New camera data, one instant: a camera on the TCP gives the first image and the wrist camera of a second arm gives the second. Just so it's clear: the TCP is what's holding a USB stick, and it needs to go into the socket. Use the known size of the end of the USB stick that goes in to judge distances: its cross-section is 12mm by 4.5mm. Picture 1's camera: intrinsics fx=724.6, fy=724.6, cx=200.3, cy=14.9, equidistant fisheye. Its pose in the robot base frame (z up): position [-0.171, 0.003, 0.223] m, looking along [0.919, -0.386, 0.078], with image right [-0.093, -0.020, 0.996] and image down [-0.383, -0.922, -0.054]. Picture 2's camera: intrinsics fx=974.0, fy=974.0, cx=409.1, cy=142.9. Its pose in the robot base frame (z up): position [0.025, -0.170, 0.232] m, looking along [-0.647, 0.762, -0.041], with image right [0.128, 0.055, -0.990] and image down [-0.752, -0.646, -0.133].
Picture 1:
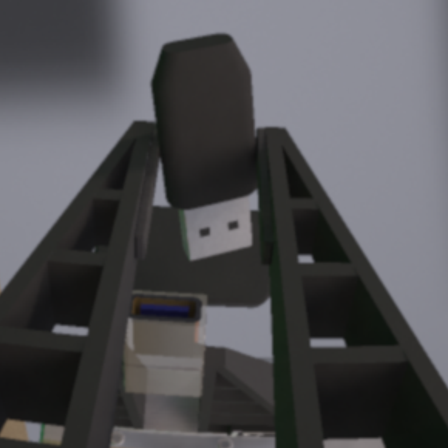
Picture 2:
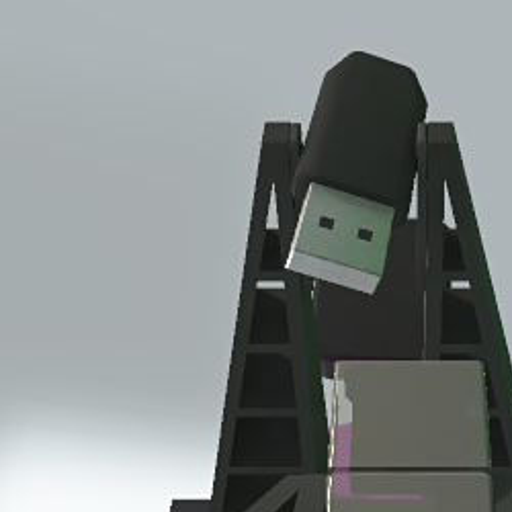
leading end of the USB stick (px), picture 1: (217,247)
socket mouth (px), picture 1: (164,308)
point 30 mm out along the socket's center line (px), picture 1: (165,188)
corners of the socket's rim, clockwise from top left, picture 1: (134,297), (196,301), (195,318), (131,314)
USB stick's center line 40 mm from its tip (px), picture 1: (197,45)
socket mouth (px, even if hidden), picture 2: (409,385)
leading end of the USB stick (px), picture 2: (333,272)
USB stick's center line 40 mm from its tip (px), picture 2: (380,72)
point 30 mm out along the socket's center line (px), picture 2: (409,202)
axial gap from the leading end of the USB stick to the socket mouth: 18 mm
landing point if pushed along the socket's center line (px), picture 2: (324,388)
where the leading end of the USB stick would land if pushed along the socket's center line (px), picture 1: (213,312)

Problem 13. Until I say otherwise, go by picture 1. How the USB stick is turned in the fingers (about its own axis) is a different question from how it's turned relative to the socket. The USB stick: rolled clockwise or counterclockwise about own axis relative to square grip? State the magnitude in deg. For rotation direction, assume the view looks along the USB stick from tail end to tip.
counterclockwise, 17.9°

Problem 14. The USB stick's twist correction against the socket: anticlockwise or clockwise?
The twist correction is clockwise.

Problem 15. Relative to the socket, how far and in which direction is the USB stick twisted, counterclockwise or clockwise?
It's twisted 18.1° counterclockwise.

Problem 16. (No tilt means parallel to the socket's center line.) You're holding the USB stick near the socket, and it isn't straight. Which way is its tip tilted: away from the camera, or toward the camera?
toward

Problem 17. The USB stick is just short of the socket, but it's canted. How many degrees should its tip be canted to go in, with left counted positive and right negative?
+7.2°

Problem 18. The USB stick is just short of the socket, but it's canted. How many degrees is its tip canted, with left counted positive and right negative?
-7.2°

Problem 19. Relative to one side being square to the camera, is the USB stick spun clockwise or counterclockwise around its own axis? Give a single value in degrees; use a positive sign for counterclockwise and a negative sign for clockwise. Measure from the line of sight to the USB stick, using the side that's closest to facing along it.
+13.8

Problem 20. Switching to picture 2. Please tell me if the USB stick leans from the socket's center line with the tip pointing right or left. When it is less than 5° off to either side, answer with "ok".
left

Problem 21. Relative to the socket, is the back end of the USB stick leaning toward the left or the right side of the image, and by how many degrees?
Toward the right side, 7.1 degrees
